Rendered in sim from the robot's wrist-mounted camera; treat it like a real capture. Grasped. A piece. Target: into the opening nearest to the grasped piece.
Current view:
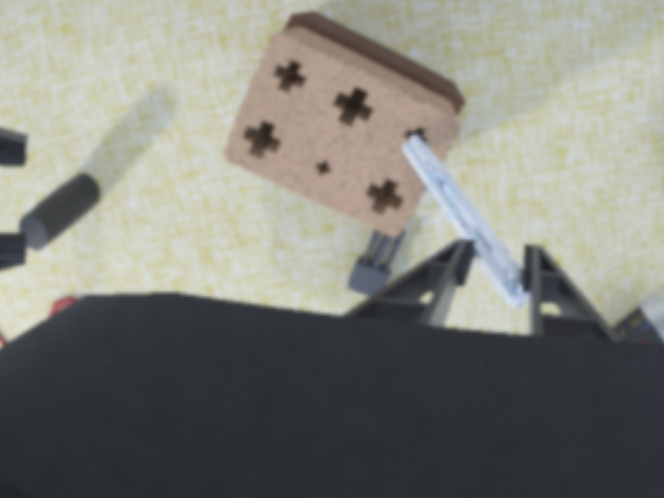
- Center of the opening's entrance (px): [416, 138]
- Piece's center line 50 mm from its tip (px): [467, 221]
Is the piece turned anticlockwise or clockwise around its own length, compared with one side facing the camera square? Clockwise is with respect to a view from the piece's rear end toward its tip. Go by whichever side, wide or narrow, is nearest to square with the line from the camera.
Clockwise
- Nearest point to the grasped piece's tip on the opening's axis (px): [416, 138]
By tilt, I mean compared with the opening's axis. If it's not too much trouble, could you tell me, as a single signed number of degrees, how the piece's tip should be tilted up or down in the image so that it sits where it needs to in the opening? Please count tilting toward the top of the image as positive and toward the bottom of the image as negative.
-11.2°
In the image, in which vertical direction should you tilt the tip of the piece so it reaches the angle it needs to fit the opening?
Down
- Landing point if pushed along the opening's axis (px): [412, 143]
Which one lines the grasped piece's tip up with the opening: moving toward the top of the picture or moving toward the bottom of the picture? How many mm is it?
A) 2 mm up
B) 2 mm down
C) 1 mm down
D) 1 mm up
A
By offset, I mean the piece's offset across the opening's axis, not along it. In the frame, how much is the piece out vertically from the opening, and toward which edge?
2 mm, toward the bottom edge
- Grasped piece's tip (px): [412, 144]
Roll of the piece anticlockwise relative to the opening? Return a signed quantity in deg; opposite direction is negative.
26.5
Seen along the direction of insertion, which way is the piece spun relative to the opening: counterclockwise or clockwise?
It's spun counterclockwise.
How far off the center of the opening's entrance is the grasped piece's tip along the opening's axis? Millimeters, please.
Unclear when looking along the axis: roughly 0 to 18 mm. A side view would help.
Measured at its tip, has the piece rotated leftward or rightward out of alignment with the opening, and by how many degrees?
Leftward, 16.2°
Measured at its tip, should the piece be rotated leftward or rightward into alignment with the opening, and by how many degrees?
Rightward, 16.2°
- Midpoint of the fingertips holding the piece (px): [499, 250]
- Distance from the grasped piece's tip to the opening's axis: 3 mm
